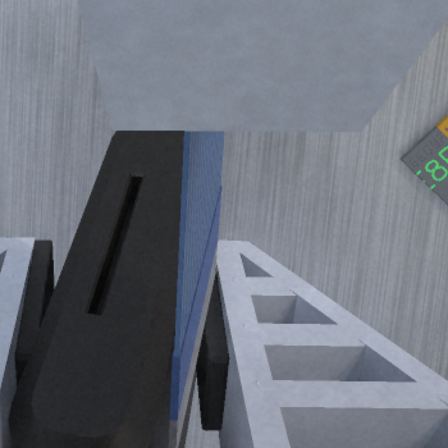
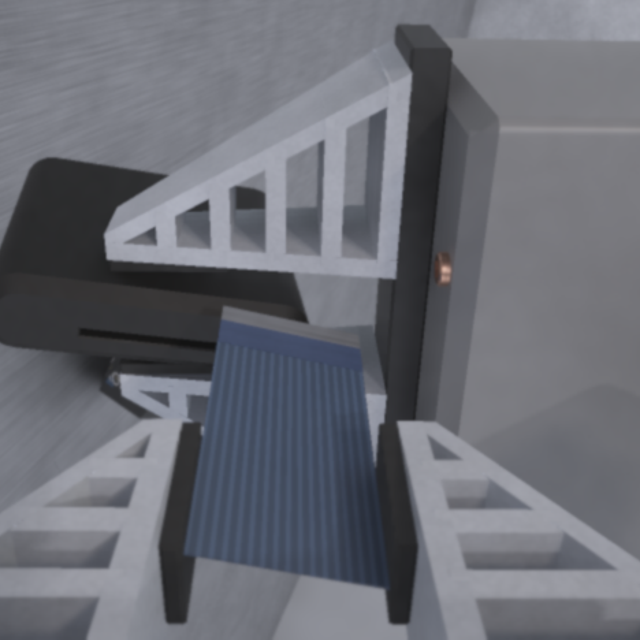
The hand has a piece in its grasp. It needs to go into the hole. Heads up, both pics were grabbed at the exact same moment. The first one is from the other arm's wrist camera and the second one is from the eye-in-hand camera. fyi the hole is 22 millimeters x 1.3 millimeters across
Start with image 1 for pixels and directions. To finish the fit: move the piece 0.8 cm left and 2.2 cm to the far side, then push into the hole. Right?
Not yet. Tilt the piece's tail end 9° to the near side, pivoting on its leading end. Then make that move, and push it straight in.

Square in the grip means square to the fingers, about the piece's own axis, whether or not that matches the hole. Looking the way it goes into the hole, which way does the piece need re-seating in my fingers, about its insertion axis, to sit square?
Counterclockwise

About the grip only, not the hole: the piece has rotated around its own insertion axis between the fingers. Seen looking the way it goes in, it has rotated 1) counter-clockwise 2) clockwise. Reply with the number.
2
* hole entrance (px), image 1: (117, 236)
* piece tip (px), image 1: (195, 352)
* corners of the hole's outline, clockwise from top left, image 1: (131, 173), (142, 175), (100, 313), (87, 311)
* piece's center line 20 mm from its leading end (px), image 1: (208, 145)
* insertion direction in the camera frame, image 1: [0.02, 0.80, 0.60]
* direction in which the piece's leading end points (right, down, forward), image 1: [0.00, 0.88, 0.48]
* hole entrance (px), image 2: (149, 340)
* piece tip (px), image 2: (291, 321)
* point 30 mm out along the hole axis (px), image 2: (147, 465)
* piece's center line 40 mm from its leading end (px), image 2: (289, 508)
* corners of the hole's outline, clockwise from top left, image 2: (79, 329), (217, 344), (215, 350), (79, 336)
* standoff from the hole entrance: 0.8 cm
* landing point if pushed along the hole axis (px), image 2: (283, 294)
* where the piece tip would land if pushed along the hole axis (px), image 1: (191, 410)

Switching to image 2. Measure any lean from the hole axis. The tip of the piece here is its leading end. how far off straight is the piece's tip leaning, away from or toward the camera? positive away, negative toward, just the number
+2°

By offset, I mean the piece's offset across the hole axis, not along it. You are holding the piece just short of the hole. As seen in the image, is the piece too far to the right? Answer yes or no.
Yes

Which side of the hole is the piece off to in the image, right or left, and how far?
Right, 22 mm
